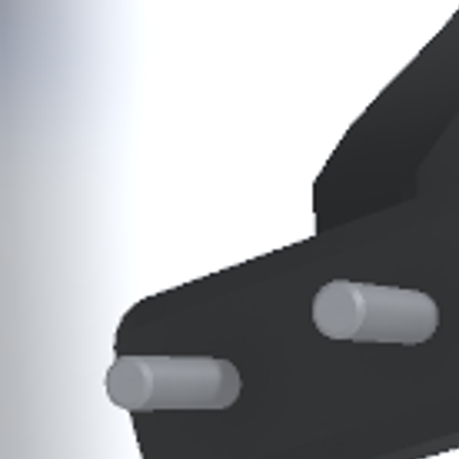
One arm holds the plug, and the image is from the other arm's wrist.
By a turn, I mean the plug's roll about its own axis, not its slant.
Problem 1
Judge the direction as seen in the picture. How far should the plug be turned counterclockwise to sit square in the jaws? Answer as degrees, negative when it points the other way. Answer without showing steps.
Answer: -15
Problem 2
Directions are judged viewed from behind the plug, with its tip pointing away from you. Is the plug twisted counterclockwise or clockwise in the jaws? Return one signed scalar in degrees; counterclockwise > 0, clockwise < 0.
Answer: -15
